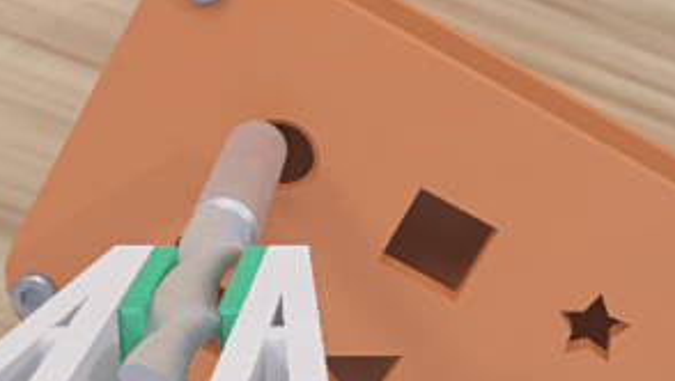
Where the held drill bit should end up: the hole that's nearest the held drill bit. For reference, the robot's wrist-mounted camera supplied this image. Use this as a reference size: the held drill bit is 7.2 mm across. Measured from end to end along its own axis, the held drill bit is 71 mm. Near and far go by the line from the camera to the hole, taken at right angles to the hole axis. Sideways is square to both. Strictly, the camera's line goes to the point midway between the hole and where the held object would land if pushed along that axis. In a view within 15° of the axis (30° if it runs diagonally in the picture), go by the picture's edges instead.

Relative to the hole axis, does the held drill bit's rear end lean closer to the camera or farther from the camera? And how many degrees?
1° closer
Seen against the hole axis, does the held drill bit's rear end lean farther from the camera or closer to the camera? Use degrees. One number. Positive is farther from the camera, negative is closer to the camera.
-1
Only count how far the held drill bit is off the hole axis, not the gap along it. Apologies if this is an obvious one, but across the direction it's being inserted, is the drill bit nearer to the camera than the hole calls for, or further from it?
nearer
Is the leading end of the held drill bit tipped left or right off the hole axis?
left
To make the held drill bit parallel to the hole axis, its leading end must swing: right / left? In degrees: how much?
2° right
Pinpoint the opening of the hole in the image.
[278, 158]
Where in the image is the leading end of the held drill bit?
[257, 148]
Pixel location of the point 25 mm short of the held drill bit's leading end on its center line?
[230, 213]
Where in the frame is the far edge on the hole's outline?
[264, 188]
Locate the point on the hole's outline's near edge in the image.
[293, 129]
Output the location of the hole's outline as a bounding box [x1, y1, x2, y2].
[244, 125, 313, 191]
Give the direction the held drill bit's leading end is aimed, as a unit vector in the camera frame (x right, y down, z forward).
[-0.03, -0.27, 0.96]
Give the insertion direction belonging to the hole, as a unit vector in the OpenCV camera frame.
[0.00, -0.27, 0.96]
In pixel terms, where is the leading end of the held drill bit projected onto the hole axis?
[272, 173]
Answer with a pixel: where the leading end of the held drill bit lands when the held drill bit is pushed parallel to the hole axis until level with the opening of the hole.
[264, 134]
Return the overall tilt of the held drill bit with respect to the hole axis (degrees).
2
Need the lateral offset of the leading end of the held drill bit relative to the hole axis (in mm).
4
